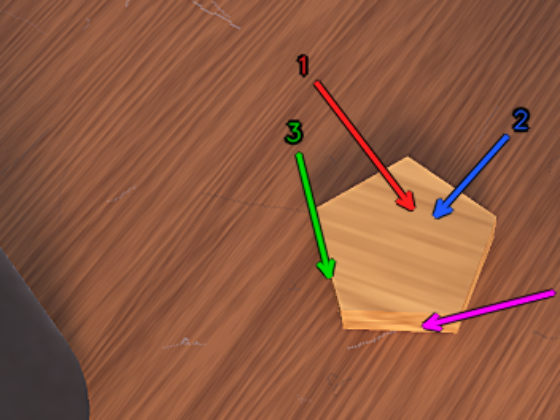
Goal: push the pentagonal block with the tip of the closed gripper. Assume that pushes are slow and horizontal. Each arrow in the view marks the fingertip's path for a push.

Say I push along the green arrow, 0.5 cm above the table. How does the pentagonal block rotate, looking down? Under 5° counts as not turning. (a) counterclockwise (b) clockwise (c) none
a

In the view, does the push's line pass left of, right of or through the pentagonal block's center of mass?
Left of it

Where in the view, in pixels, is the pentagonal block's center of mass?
(403, 250)

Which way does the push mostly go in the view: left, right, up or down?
down
